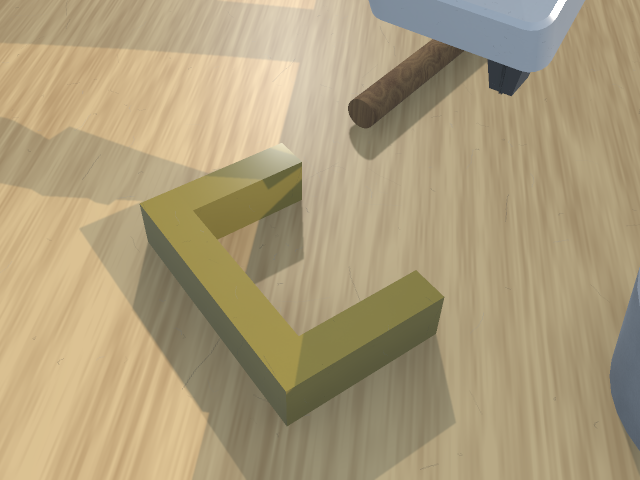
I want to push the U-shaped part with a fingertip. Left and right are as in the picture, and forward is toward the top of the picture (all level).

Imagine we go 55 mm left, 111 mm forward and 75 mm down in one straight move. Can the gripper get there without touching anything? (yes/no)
yes
